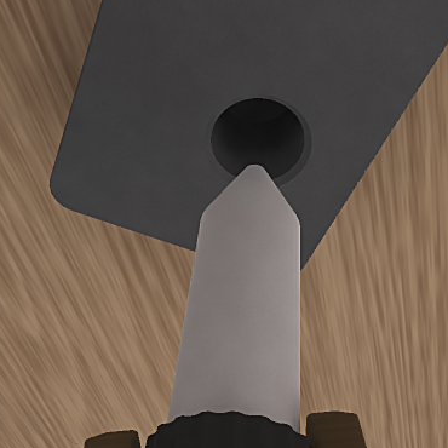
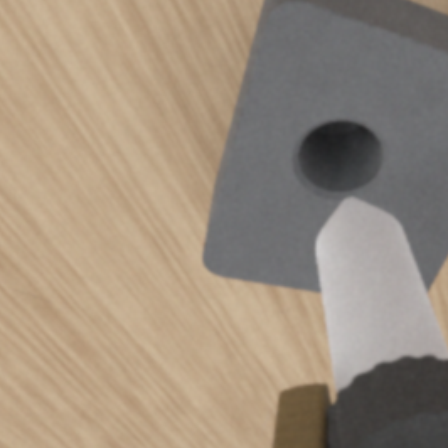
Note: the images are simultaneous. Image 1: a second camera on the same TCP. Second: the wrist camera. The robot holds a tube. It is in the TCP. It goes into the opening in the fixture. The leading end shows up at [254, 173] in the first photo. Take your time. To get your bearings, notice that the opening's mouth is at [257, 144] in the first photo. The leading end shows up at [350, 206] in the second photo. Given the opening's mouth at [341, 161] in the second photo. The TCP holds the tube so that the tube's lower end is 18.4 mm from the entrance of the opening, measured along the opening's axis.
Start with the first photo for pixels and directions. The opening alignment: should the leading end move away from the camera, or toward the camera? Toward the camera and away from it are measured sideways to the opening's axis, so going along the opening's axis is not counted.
away
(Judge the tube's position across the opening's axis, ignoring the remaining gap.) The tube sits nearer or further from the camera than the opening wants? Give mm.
Nearer, 2.7 mm.
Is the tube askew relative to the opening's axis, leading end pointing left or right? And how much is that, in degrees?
3 deg right
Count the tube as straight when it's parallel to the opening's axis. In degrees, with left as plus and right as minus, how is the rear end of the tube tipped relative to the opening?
+3°
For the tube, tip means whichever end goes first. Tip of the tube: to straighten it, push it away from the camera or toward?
Away
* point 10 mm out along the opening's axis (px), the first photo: [258, 164]
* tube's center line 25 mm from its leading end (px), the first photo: [248, 248]
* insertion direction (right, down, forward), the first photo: [-0.01, -0.61, 0.79]
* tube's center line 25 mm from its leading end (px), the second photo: [364, 259]
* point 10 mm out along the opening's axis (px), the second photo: [344, 180]
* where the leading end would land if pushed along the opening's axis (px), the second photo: [345, 168]
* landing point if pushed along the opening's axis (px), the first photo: [254, 135]
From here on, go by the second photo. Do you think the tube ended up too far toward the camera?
No
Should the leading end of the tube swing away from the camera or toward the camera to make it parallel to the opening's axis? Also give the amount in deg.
6 deg toward
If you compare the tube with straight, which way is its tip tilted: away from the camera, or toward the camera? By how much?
Away from the camera, 6 degrees
